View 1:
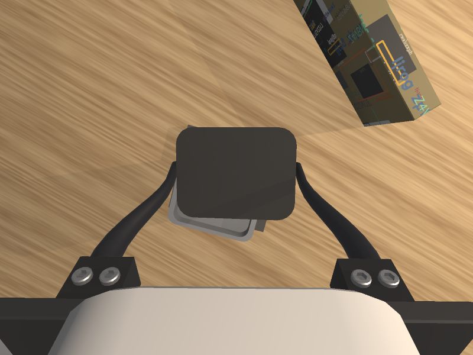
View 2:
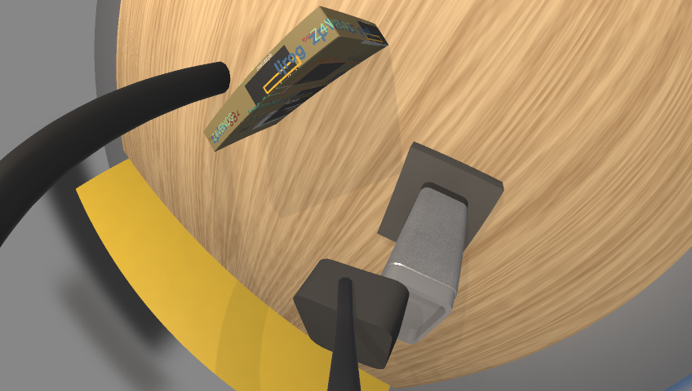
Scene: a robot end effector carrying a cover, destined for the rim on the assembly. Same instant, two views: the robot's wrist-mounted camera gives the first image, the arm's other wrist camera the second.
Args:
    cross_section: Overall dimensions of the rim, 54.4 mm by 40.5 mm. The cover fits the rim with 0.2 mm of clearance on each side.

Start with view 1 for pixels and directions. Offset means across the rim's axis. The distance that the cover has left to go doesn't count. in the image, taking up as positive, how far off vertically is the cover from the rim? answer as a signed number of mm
+20.8 mm
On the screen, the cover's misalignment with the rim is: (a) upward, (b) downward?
(a) upward
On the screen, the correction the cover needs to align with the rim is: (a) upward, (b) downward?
(b) downward
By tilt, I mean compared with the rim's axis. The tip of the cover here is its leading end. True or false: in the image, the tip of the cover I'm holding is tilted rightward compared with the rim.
True
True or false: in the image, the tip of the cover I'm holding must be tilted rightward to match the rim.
False
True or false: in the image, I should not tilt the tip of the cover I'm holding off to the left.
False
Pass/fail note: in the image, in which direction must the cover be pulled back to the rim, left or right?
Left
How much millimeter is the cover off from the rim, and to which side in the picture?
14.3 mm to the right
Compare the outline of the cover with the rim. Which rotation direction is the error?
Counterclockwise
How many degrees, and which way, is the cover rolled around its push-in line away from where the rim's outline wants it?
14° counterclockwise.
